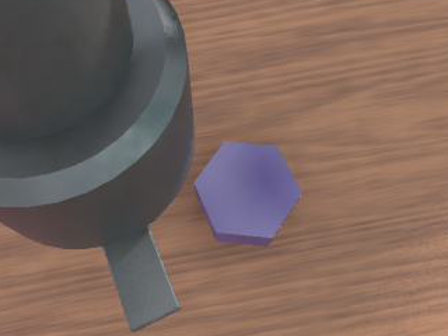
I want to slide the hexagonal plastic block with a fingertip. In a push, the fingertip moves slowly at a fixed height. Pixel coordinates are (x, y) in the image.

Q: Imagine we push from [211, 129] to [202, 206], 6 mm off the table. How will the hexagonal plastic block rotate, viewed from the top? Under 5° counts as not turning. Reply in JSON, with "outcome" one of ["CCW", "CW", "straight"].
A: {"outcome": "CCW"}

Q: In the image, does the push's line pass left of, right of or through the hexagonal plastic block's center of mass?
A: Left of it

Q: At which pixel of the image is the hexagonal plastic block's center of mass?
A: [246, 193]

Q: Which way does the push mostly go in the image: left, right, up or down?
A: down
